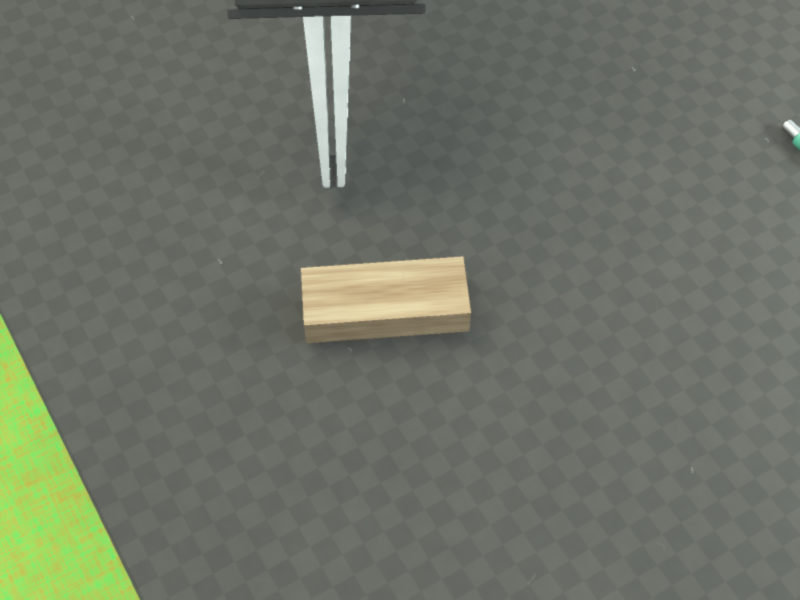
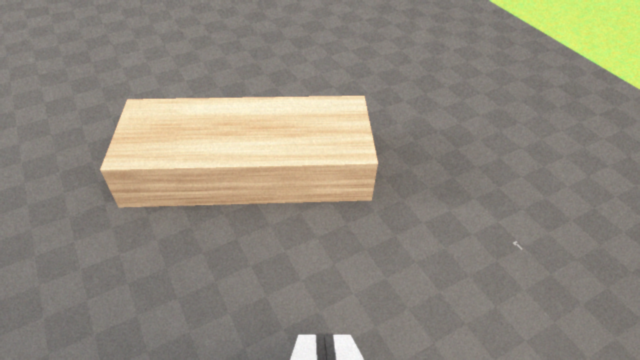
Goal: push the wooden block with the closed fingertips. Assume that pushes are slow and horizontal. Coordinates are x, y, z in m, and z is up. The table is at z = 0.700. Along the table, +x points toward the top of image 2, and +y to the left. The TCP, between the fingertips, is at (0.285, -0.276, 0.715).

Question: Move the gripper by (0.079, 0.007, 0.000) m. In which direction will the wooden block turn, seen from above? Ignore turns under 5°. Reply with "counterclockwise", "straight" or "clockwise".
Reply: counterclockwise
